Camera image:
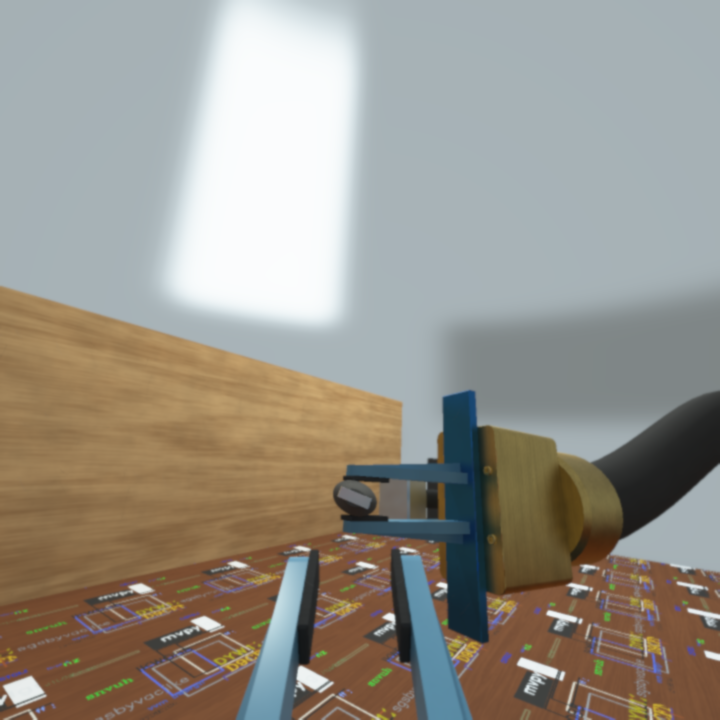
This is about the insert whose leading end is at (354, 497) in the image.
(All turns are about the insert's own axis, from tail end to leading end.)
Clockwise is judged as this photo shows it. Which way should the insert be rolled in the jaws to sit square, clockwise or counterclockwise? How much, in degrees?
counterclockwise, 19°
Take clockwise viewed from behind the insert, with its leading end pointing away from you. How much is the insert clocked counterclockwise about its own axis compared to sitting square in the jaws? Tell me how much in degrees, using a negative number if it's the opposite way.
19
